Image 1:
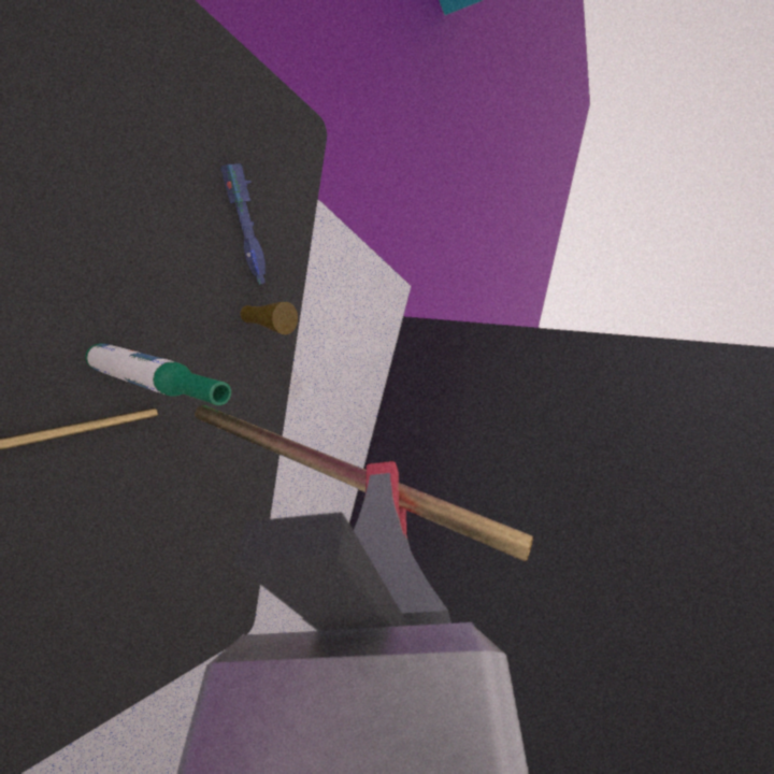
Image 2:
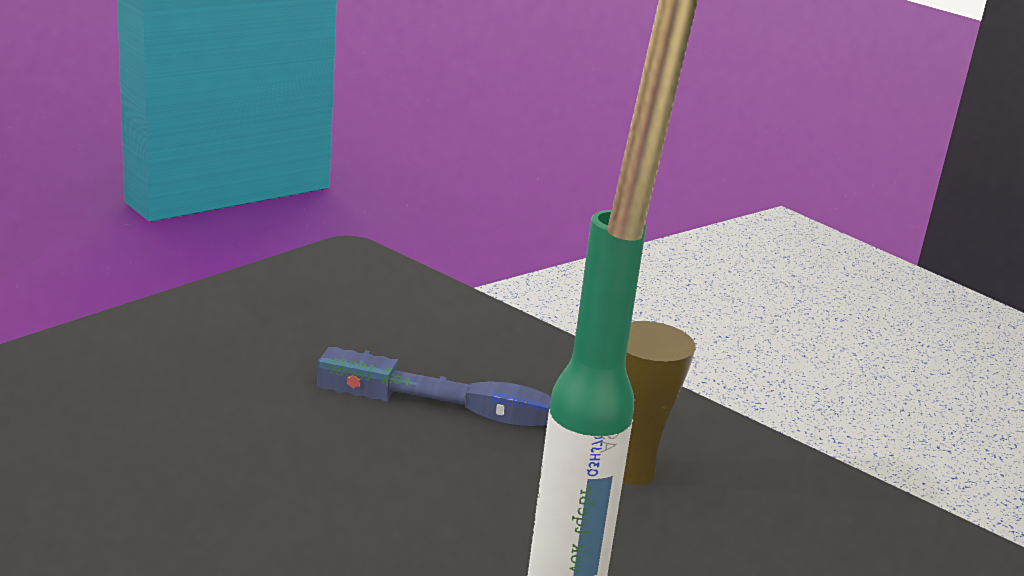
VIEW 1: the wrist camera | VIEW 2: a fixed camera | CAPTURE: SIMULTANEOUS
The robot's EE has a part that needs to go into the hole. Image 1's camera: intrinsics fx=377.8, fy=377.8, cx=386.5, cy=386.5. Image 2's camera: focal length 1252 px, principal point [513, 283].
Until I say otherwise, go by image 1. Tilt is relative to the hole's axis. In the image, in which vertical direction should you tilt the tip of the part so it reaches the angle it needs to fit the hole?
Down

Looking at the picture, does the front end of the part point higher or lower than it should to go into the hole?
higher

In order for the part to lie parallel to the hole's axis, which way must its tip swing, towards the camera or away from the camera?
Away

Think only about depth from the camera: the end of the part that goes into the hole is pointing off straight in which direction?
Toward the camera
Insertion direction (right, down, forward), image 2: [-0.10, 0.90, 0.43]
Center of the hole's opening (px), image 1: [221, 393]
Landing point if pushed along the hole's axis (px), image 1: [198, 411]
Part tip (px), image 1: [201, 412]
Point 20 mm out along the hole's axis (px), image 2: [633, 124]
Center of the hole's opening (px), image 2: [619, 220]
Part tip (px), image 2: [624, 233]

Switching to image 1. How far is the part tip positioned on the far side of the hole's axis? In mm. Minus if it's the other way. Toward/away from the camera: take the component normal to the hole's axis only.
-7.0

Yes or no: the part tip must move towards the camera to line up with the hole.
No
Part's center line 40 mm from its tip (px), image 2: [672, 25]
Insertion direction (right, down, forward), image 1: [-0.83, -0.17, 0.54]

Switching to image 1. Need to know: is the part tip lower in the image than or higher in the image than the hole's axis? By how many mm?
Lower, 10.5 mm

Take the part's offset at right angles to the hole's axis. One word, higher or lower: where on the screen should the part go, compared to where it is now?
higher
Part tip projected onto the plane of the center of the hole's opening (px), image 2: [622, 245]
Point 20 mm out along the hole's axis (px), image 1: [248, 402]
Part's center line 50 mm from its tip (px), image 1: [283, 446]

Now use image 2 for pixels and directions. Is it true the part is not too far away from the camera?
Yes
